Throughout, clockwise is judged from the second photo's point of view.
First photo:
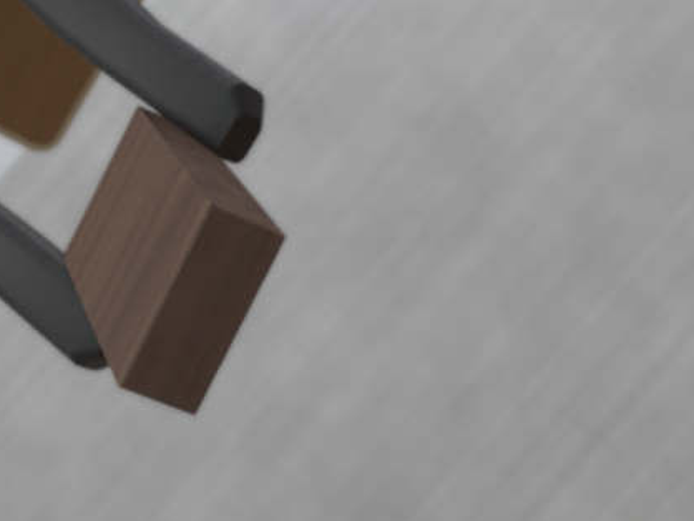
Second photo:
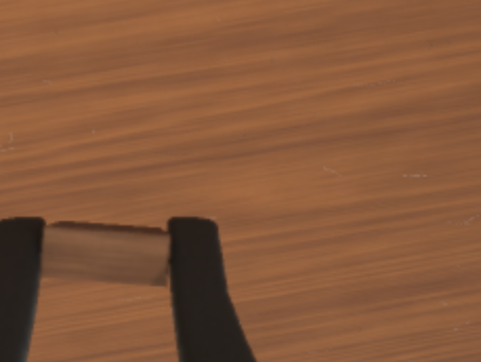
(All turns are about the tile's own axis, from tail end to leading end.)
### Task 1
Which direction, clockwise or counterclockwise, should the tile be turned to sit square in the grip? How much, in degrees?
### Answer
4° counterclockwise

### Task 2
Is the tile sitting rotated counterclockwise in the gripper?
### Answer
No
